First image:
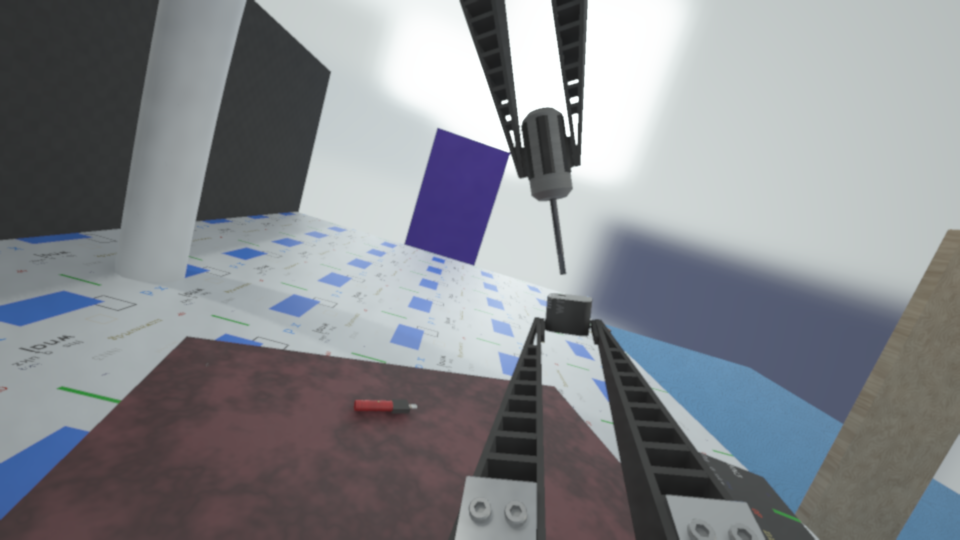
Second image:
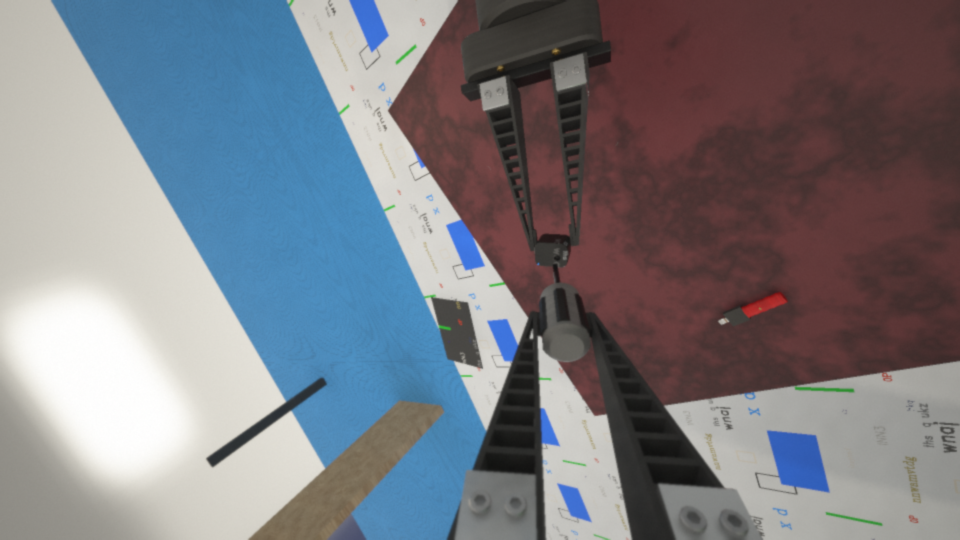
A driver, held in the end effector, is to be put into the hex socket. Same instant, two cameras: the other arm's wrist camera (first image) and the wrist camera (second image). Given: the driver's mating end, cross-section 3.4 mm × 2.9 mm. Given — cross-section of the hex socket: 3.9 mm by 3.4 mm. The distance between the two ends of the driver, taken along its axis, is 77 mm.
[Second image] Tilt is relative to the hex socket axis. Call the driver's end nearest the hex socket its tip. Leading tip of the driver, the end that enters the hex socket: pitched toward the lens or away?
Away

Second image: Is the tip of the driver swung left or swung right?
It's swung left.

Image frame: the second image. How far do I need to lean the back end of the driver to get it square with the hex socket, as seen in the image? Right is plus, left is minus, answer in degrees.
-12°

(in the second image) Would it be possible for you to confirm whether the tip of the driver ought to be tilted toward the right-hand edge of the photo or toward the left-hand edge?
It ought to be tilted toward the right-hand edge.
